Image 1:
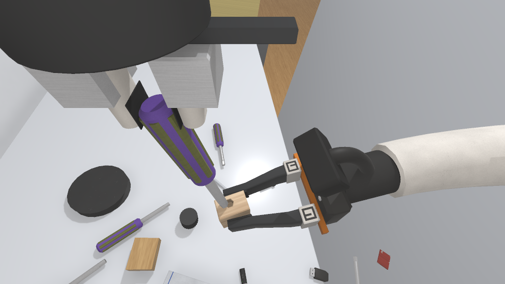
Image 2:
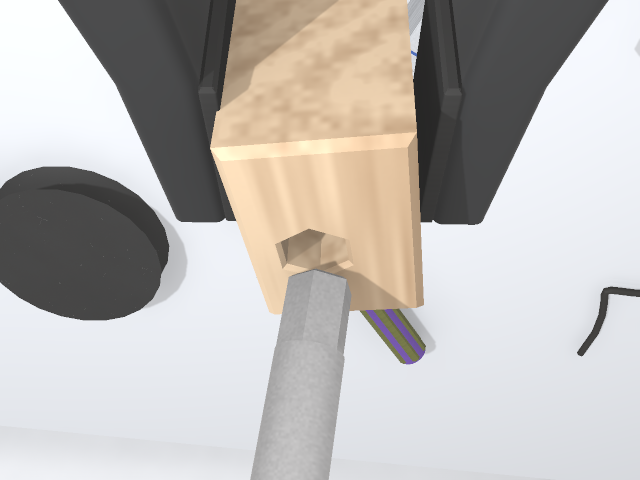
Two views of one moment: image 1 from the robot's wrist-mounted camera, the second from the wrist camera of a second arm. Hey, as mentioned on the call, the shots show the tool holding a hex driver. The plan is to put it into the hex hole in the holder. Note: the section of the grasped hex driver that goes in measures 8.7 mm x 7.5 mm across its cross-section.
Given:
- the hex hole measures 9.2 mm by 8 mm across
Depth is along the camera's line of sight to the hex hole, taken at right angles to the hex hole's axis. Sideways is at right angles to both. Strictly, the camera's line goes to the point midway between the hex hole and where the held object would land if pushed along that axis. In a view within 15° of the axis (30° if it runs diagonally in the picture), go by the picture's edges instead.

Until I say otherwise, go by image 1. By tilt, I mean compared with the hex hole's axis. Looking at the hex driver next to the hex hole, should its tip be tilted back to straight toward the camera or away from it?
Its tip should be tilted back away from the camera.
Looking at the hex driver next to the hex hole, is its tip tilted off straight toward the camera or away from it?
Its tip is tilted off toward the camera.
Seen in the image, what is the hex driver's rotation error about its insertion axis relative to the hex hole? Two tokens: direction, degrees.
anticlockwise 2.2
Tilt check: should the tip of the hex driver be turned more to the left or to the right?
left
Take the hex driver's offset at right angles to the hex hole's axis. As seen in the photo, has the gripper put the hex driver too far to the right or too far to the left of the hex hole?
It has put it too far to the left.
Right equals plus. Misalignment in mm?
-5 mm
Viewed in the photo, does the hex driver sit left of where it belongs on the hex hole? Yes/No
Yes
